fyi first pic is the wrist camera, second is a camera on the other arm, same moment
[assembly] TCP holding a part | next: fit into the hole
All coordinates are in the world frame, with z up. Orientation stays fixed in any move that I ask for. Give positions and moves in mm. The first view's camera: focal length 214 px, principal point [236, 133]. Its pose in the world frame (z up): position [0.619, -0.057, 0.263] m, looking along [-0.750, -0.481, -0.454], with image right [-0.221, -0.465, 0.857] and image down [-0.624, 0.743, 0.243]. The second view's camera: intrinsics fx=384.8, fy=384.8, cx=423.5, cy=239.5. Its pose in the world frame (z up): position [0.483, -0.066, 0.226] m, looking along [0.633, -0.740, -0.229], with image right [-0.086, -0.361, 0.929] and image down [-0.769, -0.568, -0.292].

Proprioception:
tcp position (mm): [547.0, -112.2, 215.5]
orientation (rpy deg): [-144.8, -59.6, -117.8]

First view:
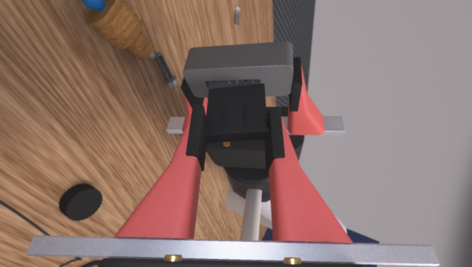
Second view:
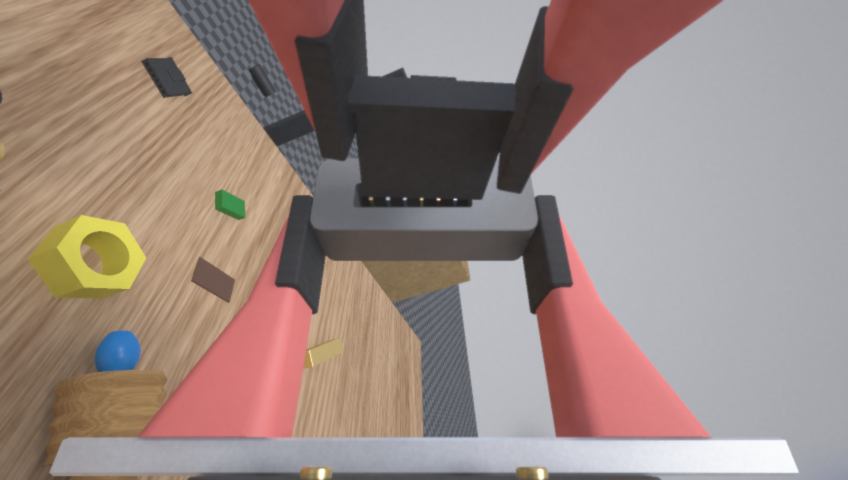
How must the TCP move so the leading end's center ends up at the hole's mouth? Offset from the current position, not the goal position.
[1.0, -2.2, -3.4]
